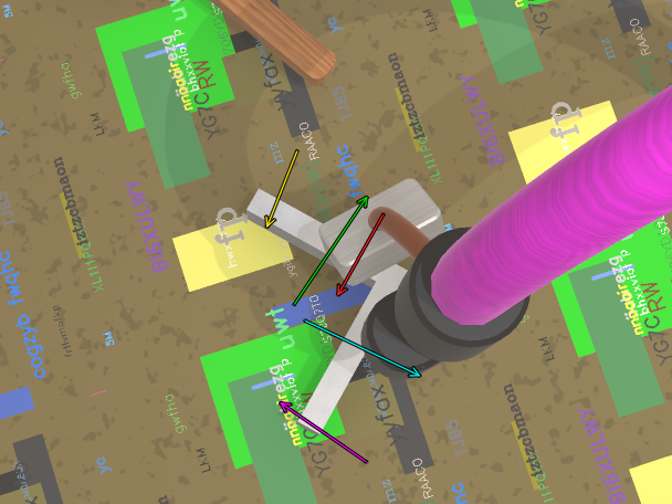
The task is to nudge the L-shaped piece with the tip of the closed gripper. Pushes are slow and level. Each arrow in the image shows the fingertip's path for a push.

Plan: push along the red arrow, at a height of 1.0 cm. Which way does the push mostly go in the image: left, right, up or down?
down

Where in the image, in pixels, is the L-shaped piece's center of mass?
[336, 299]

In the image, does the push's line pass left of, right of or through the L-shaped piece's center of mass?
Through it

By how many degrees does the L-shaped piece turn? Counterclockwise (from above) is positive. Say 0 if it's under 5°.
0
